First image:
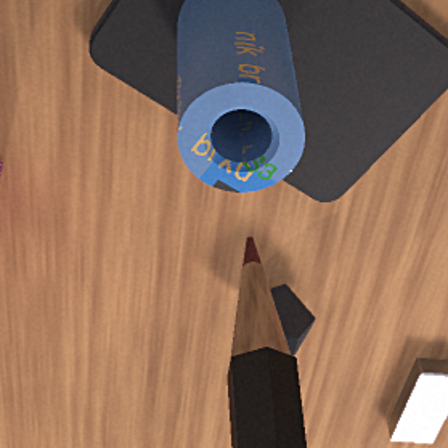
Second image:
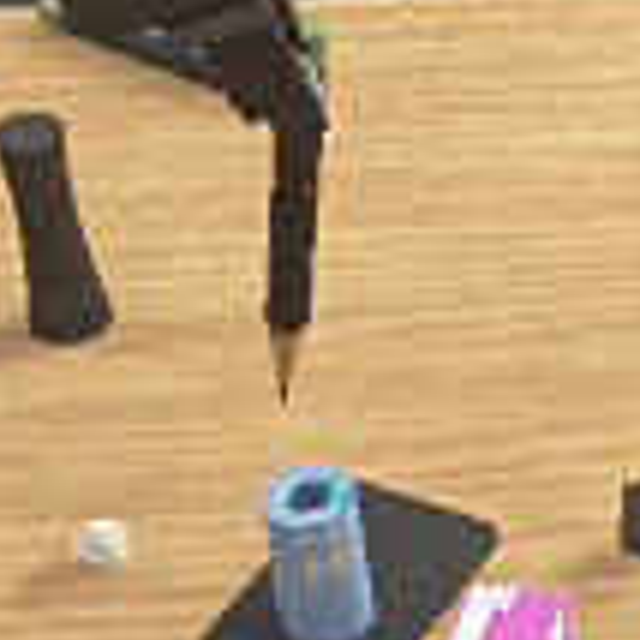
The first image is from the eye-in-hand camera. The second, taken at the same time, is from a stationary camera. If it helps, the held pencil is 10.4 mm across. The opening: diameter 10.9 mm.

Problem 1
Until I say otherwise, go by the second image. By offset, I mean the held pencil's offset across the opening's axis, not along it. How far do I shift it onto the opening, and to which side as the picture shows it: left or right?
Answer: 2 mm to the right
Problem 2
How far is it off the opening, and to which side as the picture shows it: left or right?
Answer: 2 mm to the left
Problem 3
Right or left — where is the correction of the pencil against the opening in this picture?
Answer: Right
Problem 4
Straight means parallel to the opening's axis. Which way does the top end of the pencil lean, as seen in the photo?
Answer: Right
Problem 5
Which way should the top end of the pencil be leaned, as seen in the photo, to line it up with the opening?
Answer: Left
